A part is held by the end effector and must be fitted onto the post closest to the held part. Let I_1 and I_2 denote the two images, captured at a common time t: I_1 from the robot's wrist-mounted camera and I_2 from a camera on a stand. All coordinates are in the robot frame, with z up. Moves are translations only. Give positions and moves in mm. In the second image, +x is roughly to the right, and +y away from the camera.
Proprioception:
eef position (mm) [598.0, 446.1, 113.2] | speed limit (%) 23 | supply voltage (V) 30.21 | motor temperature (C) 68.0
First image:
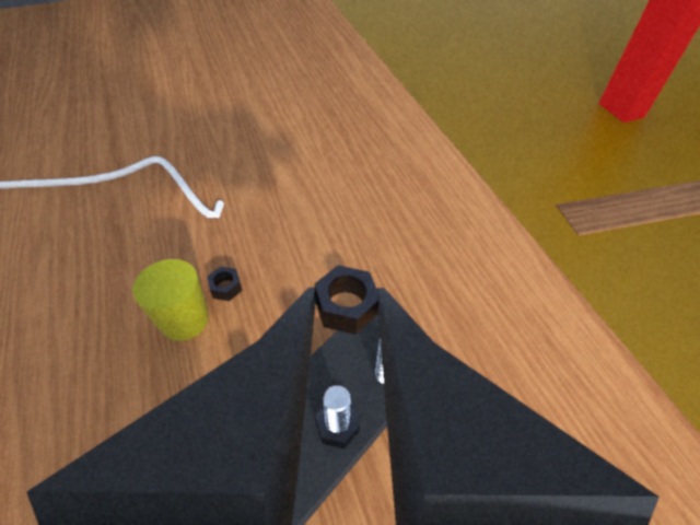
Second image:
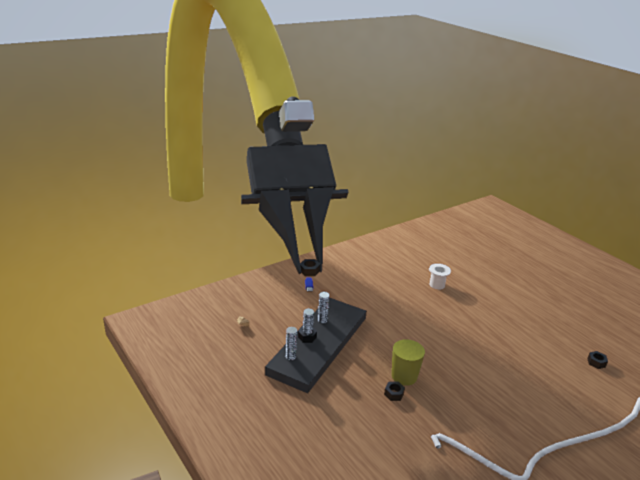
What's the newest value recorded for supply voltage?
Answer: 30.21 V

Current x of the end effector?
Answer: 598.0 mm

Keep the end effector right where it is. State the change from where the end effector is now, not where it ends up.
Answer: [0.0, 0.0, 0.0]
